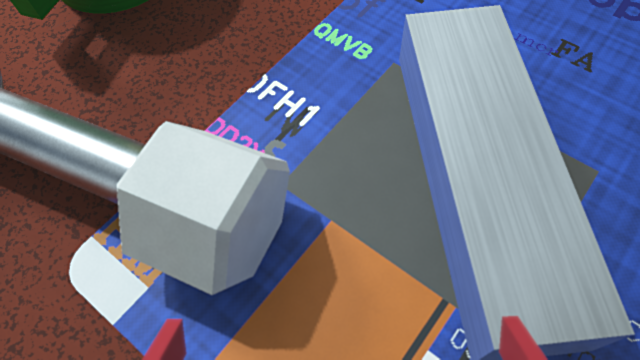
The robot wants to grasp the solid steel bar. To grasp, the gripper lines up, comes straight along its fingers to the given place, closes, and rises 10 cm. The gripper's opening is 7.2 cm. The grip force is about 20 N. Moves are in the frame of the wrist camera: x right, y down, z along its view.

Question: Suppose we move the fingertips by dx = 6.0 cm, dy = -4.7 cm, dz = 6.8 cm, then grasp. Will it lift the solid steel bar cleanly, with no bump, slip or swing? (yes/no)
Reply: yes
